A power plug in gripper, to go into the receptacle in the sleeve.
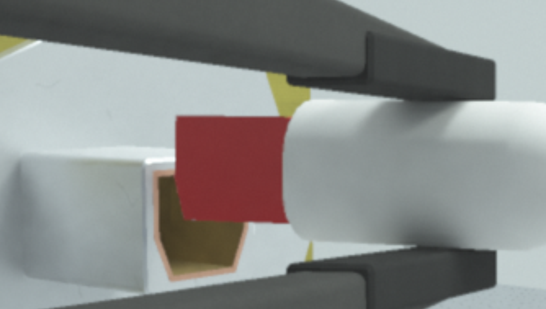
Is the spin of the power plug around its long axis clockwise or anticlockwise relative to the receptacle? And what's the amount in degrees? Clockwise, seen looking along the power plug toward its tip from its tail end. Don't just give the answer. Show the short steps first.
Across its tip, its midline runs from (205, 218) to (206, 116)
Matched to the receptacle, that would run from (207, 217) to (205, 116)
So it's rolled about 3° clockwise
So: 3° clockwise
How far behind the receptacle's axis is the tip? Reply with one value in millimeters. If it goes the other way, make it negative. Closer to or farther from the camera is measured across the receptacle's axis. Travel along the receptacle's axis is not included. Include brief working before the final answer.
Tip at (206, 167), receptacle at (202, 222)
Gap along the axis ≈ 11.6 mm
Pushed straight in, it lands at (149, 163)
Its miss has a component of 58.5 px toward the viewer
Scale that way ≈ 5.78 px/mm
Offset = 58.5 / 5.78 = 10.1 mm
So: -10.1
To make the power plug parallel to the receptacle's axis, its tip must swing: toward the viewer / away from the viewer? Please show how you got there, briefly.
Tip at (206, 167)
30 mm back along its center line: (414, 173)
If it were straight, that would be at (374, 178)
The difference has a component of 47.0 px away from the viewer
At about 5.59 px/mm, that's 47.0 / 5.59 = 8.4 mm
Its tail end leans asin(8.4 / 30) = 16° that way, so its tip points toward the viewer
So: away
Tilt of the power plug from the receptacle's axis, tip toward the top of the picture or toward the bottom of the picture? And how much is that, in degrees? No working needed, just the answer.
2° down
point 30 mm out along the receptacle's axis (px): (357, 237)
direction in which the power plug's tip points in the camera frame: [-0.94, -0.02, 0.34]
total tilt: 16°
